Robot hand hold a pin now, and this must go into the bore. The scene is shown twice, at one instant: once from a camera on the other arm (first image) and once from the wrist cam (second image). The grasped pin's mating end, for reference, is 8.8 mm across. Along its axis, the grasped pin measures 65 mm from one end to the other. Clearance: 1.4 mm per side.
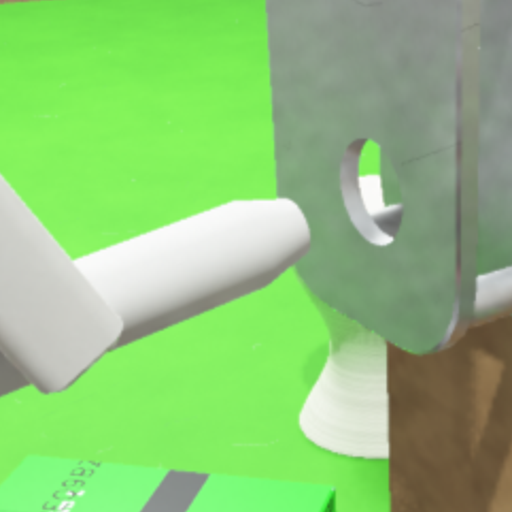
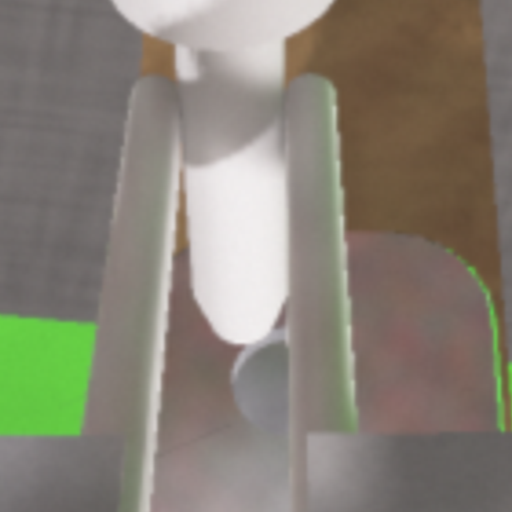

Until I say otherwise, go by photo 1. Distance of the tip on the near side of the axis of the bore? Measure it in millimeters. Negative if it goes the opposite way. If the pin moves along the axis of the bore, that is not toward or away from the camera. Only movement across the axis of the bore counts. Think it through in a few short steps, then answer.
Photo 1: tip at [293, 227], bore at [370, 192]
Photo 2: tip at [242, 317], bore at [291, 380]
Let g be the gap along the axis, d the offset away from photo 1's camera, and s the offset downward in photo 1
s ≈ 1.5 mm
In photo 1 it looks 8.2 mm out along the axis: 0.84 g + 0.54 d = 8.2
In photo 2 it looks -4.5 mm across the axis (right is positive): 0.92 d - 0.4 s = -4.5
Solving: g = 12.5 mm, d = -4.2 mm
Final answer: 4.2
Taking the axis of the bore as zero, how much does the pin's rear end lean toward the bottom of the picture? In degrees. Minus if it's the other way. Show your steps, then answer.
Tip at [293, 227]
10 mm back along its center line: [206, 261]
If it were straight, that would be at [203, 250]
The difference has a component of 11.2 px toward the bottom of the picture
At about 10.66 px/mm, that's 11.2 / 10.66 = 1.1 mm
Its rear end leans asin(1.1 / 10) = 6° that way, so its tip points toward the top of the picture
Final answer: 6
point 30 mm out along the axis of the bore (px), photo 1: [108, 258]
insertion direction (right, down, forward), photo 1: [0.80, -0.26, 0.54]
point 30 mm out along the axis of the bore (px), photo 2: [291, 210]
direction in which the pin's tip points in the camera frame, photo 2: [0.02, 0.77, 0.64]
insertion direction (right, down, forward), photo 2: [0.01, 0.69, 0.72]
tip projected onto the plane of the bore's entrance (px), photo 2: [244, 382]
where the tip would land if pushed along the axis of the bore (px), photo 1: [395, 201]
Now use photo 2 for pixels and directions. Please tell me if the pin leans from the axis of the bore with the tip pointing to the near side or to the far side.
near side
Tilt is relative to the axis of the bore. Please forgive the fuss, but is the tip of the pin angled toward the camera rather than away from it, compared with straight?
Yes
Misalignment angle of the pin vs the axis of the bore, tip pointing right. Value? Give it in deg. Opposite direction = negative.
1
